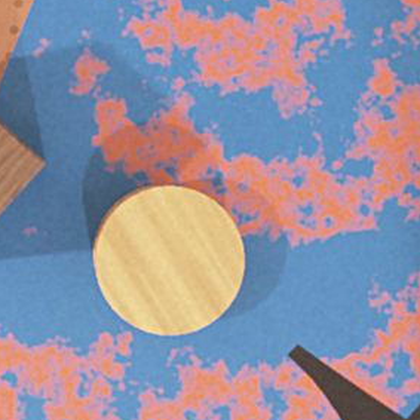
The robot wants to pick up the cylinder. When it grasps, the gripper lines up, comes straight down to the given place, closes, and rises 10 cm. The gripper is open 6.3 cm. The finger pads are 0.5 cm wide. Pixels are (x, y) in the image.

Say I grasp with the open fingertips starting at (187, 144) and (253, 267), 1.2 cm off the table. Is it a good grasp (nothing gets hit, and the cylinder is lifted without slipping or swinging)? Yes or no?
No
